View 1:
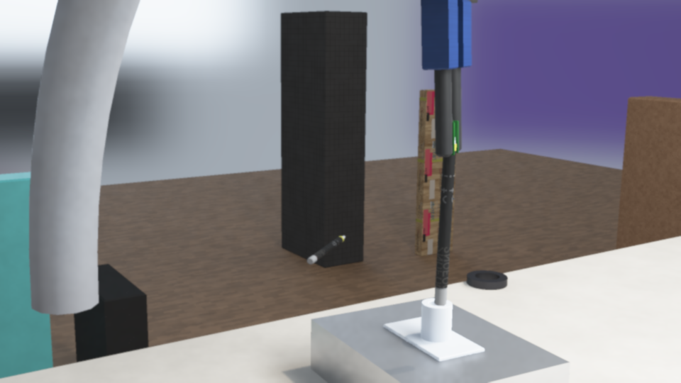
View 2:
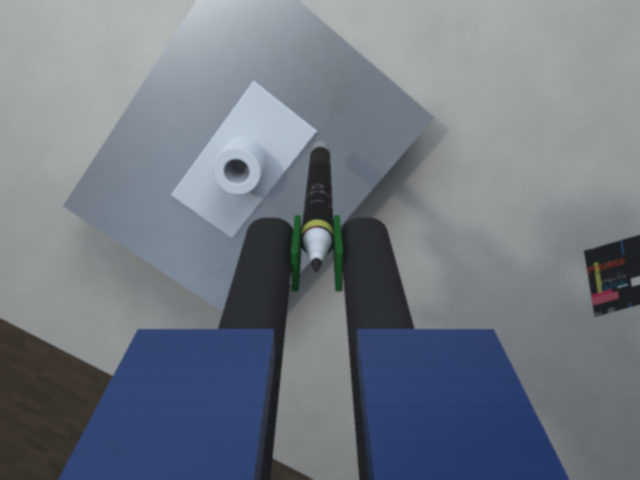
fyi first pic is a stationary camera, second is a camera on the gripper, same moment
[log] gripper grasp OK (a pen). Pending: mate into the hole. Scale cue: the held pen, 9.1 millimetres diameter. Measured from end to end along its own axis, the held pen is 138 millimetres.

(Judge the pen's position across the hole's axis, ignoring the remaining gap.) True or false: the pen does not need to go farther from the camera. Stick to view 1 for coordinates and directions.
False
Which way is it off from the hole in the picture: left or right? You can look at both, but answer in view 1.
Right
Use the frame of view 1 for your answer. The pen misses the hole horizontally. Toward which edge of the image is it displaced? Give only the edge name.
right
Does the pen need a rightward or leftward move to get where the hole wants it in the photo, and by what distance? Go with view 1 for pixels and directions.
Leftward, 2.6 mm
